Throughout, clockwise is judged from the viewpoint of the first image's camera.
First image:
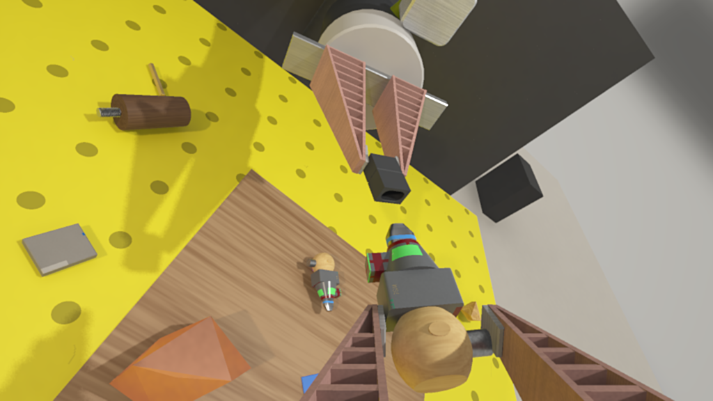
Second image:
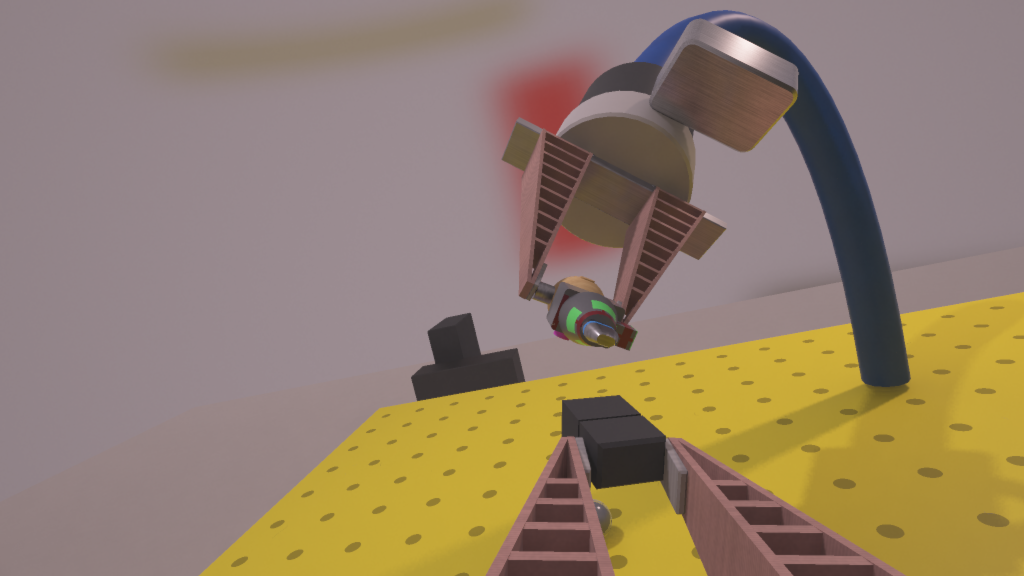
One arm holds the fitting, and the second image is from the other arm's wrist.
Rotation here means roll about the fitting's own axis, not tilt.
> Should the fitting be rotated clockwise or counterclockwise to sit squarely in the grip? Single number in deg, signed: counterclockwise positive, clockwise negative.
6

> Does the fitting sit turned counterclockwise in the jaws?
no
